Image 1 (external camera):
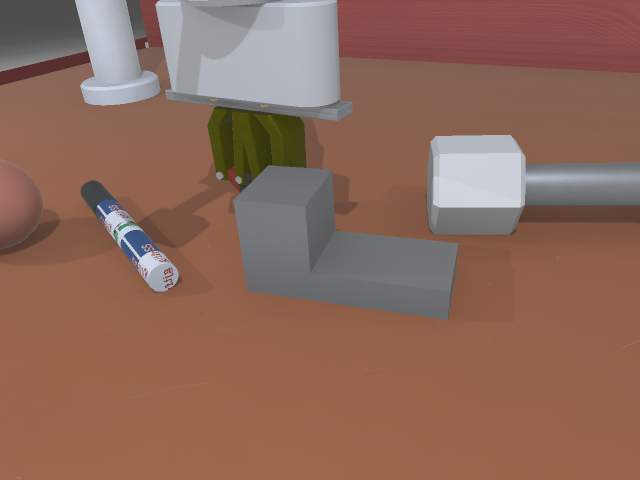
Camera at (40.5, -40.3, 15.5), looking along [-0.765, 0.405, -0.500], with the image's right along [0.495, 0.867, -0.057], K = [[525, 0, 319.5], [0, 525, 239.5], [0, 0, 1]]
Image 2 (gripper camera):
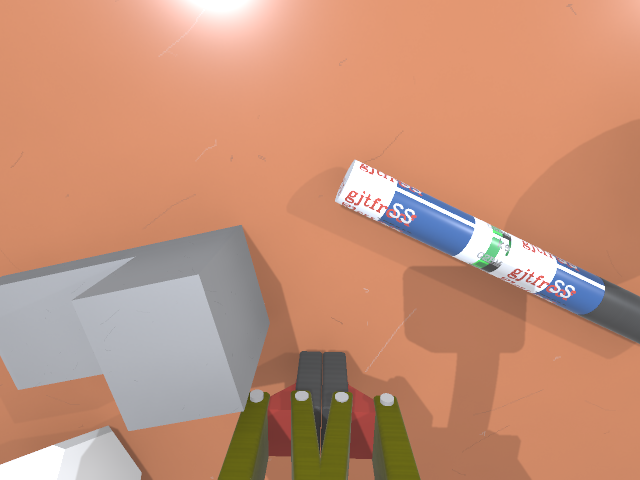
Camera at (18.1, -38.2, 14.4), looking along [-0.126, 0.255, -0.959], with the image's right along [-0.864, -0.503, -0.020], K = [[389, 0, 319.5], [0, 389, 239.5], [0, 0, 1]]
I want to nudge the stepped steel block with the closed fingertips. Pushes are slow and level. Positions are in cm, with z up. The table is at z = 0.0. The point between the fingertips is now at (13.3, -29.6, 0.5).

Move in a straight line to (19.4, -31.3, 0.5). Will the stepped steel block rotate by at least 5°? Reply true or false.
true
